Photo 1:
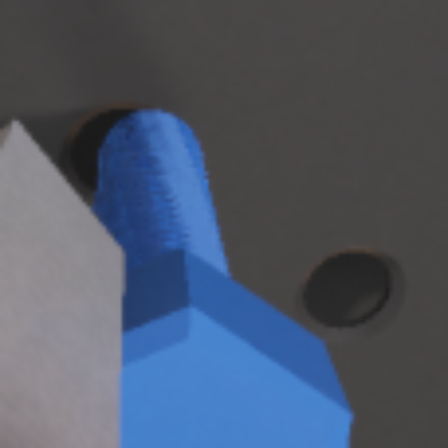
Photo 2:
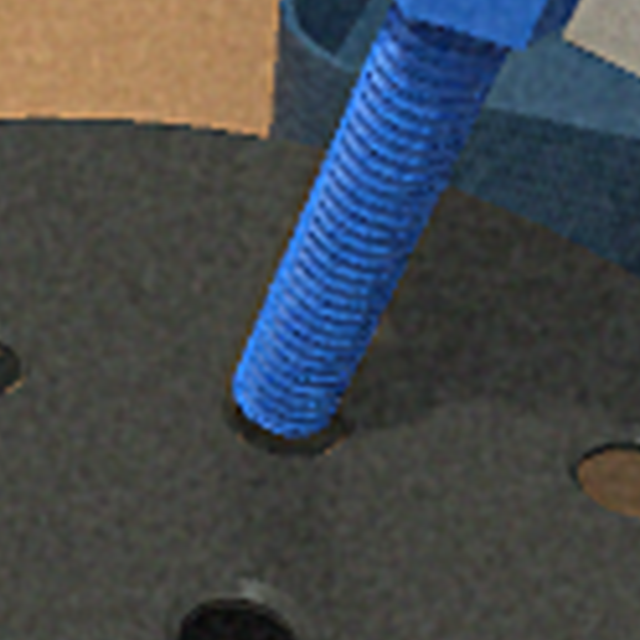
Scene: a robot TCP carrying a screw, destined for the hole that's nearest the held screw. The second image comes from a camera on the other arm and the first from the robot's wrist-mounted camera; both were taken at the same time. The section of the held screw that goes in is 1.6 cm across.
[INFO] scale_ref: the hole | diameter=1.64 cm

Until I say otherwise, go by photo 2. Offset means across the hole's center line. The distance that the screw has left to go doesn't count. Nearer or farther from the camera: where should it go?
farther

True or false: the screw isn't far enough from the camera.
True

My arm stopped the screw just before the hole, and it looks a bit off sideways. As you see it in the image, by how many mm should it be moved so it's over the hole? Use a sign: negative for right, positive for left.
-1.2 mm

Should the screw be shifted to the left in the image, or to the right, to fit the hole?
It should be shifted to the right.

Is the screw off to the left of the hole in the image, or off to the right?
It's off to the left.

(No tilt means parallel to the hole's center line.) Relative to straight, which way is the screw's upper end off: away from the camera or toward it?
Its upper end is off toward the camera.

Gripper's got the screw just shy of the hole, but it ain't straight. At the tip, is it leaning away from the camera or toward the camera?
Away

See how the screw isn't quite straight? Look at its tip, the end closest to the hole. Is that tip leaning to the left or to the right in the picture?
Left
